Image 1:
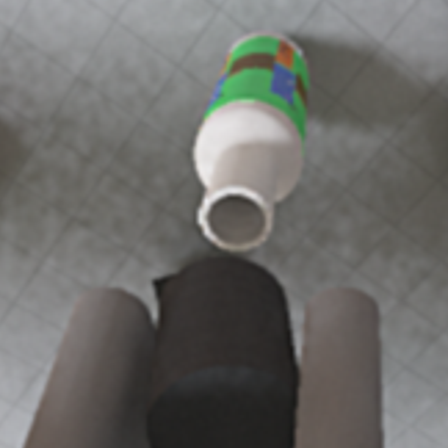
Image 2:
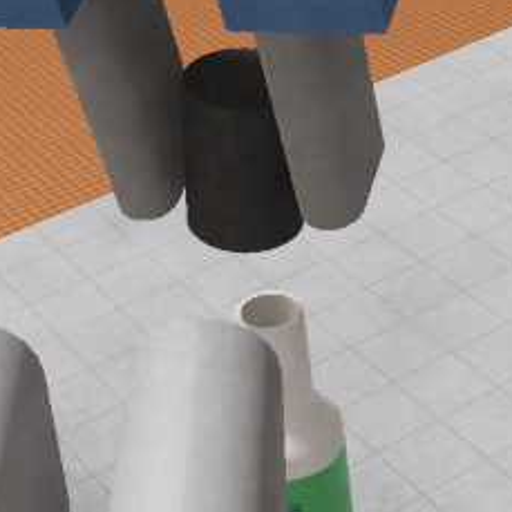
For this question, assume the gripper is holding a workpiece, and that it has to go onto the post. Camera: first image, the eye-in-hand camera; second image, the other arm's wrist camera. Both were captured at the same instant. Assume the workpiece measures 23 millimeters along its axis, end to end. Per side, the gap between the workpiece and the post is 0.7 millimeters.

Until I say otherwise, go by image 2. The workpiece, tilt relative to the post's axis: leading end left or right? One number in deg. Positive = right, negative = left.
-6.7

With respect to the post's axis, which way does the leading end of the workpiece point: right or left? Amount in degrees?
left, 6.7°

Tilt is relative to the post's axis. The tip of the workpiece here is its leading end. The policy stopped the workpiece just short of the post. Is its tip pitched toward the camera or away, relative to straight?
Its tip is pitched away from the camera.

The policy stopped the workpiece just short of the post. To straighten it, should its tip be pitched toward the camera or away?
Its tip should be pitched toward the camera.

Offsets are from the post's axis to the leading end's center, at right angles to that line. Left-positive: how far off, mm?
1 mm

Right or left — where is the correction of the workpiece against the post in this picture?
Right

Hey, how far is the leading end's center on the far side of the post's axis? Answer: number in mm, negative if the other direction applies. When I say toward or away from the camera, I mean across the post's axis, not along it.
-3

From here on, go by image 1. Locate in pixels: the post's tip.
[236, 220]

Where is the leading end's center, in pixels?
[224, 310]

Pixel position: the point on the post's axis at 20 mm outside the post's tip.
[220, 293]

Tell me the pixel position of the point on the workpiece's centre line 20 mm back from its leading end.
[227, 412]

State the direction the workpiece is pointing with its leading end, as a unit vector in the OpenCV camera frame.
[-0.16, -0.53, 0.83]

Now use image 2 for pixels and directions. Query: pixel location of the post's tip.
[268, 310]

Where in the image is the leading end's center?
[245, 220]

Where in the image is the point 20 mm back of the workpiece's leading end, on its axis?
[245, 96]

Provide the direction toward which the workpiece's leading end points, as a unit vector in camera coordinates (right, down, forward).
[-0.04, 0.78, 0.63]

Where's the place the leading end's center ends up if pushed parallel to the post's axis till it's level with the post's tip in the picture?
[260, 324]

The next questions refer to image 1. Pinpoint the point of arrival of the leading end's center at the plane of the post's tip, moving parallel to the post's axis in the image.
[237, 241]

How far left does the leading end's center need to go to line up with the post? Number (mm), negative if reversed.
1

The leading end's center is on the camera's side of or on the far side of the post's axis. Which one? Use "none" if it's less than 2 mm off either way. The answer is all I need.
far side

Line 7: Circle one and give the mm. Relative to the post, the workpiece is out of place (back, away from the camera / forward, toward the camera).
Back, away from the camera, 4 mm

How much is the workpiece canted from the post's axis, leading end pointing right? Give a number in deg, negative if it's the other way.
-6.8

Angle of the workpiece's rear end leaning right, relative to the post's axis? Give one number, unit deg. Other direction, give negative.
6.8
